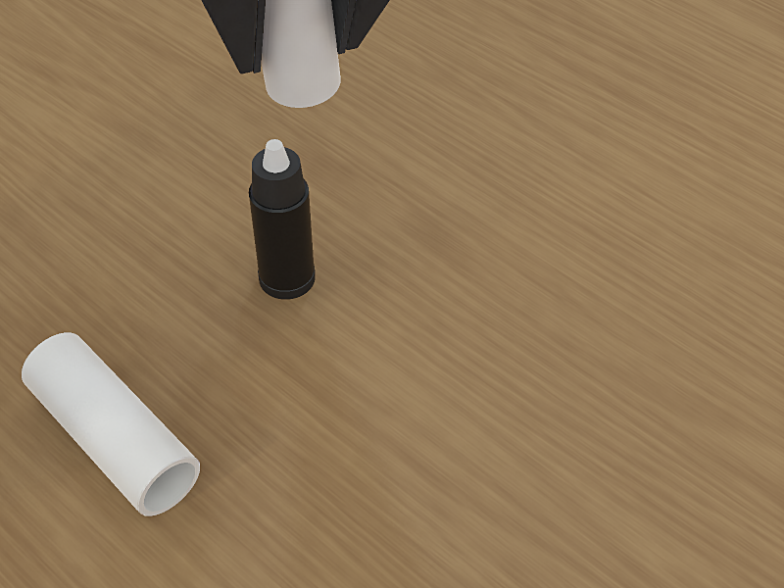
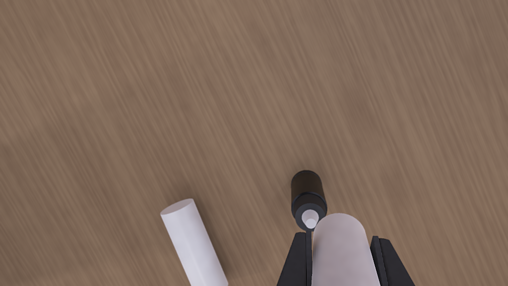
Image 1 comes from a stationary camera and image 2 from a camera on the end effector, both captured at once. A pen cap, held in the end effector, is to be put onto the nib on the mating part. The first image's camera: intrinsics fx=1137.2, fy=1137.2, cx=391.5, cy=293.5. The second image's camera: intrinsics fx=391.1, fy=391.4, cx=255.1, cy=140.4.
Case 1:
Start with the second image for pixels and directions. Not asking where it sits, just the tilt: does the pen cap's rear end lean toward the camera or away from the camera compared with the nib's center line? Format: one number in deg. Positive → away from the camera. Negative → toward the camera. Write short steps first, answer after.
If it were straight, the pen cap would be seen about 25° from end-on
It's seen about 24° from end-on
Its rear end leans 25 - 24 = 1° toward the camera, so its leading end points away from the camera
Answer: -1

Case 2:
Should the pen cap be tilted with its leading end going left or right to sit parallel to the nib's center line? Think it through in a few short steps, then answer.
Leading end at [339, 237]
30 mm back along its center line: [344, 277]
If it were straight, that would be at [350, 279]
The difference has a component of 6.3 px left
At about 3.29 px/mm, that's 6.3 / 3.29 = 1.9 mm
Its rear end leans asin(1.9 / 30) = 4° that way, so its leading end points right
Answer: left
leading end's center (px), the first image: [303, 82]
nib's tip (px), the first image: [274, 145]
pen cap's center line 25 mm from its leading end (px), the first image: [291, 5]
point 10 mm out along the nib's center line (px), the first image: [271, 117]
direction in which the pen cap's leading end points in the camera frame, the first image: [0.06, 0.62, 0.78]
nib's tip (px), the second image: [310, 223]
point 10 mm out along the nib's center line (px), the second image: [312, 233]
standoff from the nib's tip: 17.2 mm
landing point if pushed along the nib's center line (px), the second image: [334, 220]
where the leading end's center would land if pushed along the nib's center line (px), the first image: [306, 131]

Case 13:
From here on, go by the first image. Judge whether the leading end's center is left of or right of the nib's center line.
right

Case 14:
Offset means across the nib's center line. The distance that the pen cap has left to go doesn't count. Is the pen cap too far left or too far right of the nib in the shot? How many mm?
Right, 9.0 mm
